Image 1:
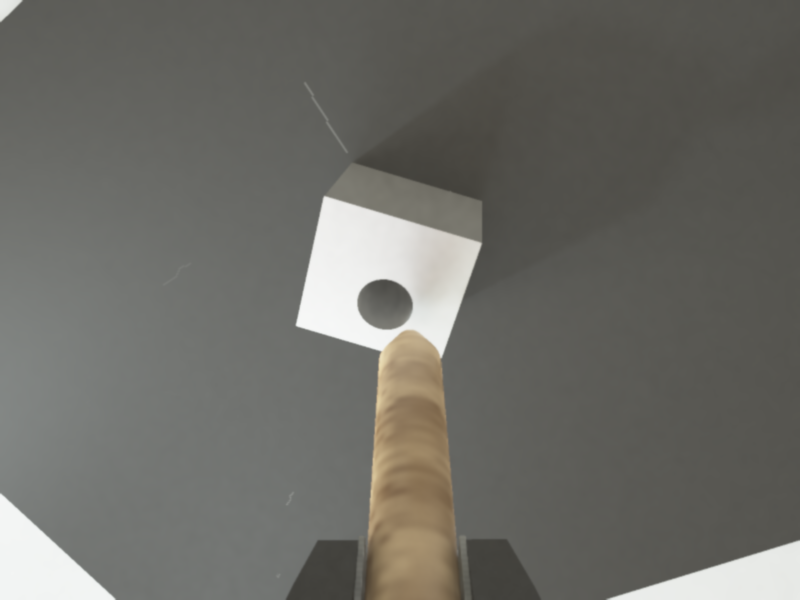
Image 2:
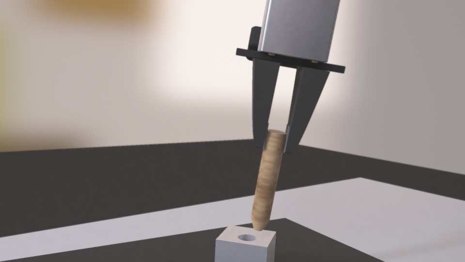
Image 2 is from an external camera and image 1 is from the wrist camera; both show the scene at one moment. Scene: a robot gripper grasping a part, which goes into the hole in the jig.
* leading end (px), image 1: (410, 341)
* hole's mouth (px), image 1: (384, 305)
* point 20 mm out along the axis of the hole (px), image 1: (374, 337)
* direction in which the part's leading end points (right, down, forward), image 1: [0.01, -0.50, 0.86]
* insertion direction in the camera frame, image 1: [0.12, -0.43, 0.89]
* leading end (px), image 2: (258, 229)
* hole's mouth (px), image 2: (247, 237)
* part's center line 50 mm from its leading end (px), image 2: (268, 174)
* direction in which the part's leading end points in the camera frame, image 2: [-0.17, 0.97, 0.18]
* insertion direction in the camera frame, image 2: [-0.05, 0.99, 0.10]
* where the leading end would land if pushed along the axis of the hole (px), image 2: (257, 240)
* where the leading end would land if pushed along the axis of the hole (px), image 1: (413, 324)
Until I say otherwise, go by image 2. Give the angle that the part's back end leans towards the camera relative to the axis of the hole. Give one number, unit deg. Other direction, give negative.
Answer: 4.0
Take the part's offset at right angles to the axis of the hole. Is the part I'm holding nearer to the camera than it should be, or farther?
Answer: It's nearer than it should be.
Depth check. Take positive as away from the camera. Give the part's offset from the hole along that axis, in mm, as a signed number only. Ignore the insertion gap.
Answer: -5
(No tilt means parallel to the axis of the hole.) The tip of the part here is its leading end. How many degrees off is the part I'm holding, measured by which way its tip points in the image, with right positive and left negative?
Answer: -6.7°
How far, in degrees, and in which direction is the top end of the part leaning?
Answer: 6.7° to the right
